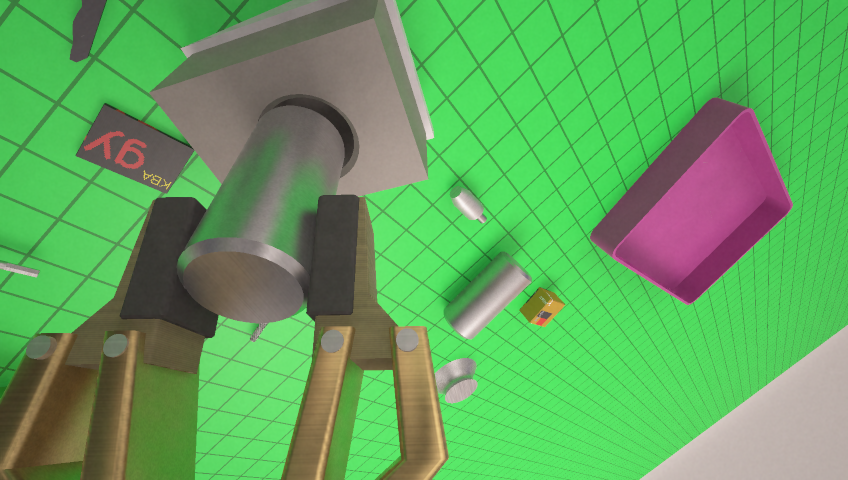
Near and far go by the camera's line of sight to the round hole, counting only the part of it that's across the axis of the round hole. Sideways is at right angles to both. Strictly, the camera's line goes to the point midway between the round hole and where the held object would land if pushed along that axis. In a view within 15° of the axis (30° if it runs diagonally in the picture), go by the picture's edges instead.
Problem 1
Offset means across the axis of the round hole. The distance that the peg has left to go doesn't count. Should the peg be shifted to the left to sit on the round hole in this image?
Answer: No
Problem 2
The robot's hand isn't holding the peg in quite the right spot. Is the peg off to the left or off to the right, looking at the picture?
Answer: It's off to the left.
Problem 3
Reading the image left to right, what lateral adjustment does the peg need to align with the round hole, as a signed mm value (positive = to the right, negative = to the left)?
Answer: +2.1 mm
